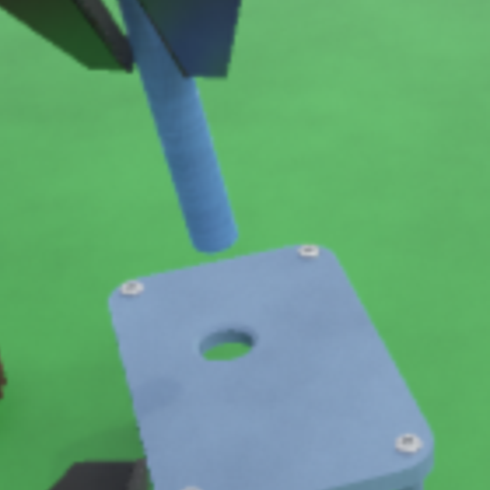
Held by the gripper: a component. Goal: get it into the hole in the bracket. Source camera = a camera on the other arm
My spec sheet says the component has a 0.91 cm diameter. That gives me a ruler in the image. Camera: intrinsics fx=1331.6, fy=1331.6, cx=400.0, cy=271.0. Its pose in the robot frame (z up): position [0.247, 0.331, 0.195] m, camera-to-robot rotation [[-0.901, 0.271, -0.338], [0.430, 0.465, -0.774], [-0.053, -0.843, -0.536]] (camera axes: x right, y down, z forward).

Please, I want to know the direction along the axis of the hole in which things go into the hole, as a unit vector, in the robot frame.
[0.00, 0.00, -1.00]
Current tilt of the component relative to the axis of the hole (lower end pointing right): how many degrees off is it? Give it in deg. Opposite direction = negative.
6
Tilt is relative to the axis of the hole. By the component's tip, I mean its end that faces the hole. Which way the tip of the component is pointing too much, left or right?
It points too much to the right.
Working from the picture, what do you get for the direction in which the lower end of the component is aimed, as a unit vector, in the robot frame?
[-0.13, -0.06, -0.99]
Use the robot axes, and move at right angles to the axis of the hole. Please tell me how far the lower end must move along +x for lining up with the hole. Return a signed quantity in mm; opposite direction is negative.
0
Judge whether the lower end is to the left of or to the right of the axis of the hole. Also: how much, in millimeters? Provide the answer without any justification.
right, 1 mm
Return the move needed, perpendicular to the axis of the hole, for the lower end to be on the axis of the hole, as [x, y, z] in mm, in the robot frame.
[-0.4, -5.8, 0.0]
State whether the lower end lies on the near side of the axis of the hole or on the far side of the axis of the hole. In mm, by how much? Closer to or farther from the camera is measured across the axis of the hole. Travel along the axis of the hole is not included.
near side, 6 mm
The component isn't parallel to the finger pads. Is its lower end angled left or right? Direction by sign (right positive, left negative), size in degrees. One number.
7
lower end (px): (215, 241)
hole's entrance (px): (225, 341)
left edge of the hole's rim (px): (197, 346)
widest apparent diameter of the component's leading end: 39 px
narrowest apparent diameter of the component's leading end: 22 px
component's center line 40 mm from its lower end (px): (162, 62)
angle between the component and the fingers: 32 degrees
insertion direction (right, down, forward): [0.05, 0.84, 0.54]
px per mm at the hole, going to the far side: 2.7
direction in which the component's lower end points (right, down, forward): [0.15, 0.77, 0.62]
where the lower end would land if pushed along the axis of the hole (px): (232, 356)
